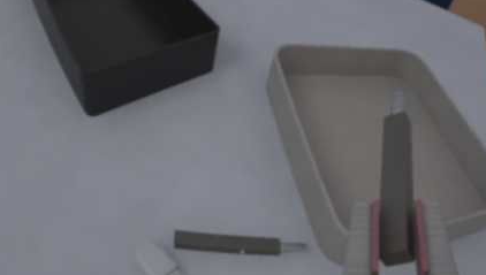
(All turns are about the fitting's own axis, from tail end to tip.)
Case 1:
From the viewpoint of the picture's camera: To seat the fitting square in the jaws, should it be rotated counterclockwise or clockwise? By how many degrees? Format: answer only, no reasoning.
clockwise, 23°

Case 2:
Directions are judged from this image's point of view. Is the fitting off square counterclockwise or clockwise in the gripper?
counterclockwise
